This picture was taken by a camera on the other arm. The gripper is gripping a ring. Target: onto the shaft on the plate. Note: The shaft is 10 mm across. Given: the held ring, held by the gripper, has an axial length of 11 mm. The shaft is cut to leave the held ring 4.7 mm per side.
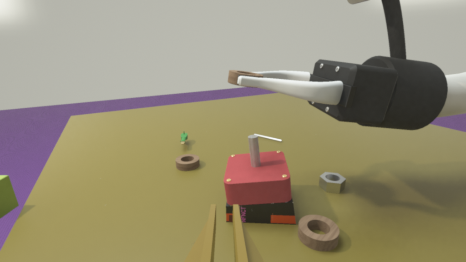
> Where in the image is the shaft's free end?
x=252, y=136

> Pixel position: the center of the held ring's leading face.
x=244, y=84

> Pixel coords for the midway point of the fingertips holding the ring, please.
x=235, y=77

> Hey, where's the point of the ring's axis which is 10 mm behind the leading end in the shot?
x=246, y=74

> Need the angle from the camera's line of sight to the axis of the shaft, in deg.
70 degrees

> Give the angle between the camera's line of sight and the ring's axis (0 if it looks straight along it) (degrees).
82 degrees

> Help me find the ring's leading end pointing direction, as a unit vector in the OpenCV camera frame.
[-0.13, 0.94, 0.32]

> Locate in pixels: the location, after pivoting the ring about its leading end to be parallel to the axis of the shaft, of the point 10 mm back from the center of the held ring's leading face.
x=243, y=74

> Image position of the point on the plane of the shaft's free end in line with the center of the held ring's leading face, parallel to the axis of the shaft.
x=249, y=132

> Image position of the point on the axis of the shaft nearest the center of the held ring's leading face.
x=247, y=86

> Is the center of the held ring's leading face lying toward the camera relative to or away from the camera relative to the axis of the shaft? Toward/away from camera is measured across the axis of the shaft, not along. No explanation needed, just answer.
Away

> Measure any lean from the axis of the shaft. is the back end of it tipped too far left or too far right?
right

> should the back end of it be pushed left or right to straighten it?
left
